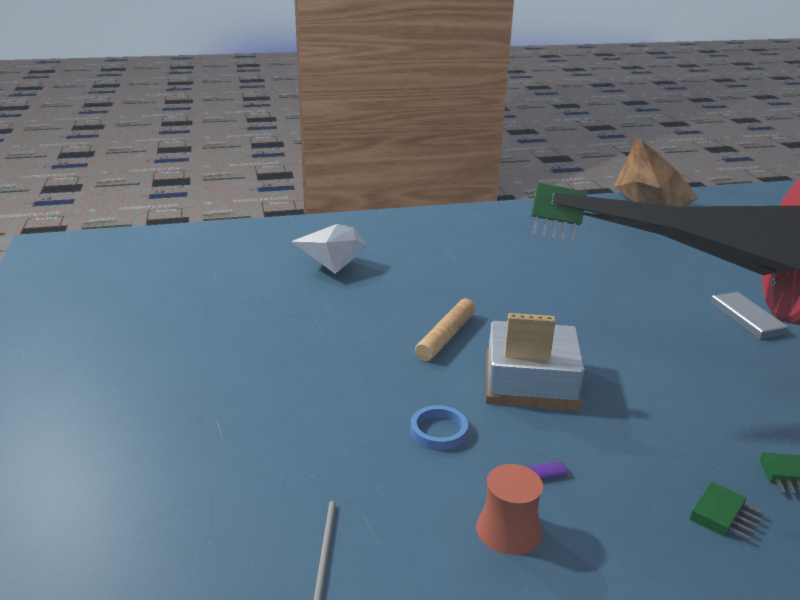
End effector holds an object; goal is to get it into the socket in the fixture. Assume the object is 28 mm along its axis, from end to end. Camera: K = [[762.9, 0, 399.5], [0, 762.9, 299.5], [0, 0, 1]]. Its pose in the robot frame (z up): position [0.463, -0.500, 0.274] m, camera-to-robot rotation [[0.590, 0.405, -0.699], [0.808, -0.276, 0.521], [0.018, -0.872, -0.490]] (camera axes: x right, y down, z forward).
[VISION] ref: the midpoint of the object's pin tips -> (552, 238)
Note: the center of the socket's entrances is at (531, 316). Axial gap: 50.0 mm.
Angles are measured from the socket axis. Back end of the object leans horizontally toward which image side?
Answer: Right
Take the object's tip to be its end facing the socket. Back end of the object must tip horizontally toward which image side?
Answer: Left
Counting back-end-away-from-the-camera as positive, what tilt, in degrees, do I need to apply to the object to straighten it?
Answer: -33 degrees
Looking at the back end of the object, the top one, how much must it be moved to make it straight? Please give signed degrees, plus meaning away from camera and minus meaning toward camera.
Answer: -33°
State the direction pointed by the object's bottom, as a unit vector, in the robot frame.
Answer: [0.31, -0.44, -0.84]
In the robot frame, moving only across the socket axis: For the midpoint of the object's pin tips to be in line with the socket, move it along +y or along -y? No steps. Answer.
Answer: -y
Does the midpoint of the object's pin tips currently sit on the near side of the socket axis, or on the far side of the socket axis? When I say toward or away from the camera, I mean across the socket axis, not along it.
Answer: near side
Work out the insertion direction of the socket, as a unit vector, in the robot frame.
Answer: [0.00, 0.00, -1.00]
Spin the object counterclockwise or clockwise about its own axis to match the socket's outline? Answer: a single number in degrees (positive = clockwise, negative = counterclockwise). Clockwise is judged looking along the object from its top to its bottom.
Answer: 0
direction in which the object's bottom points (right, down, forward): [-0.19, 0.98, -0.04]
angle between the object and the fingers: 90°
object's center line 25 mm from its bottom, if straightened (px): (558, 194)
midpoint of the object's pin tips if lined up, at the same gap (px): (541, 236)
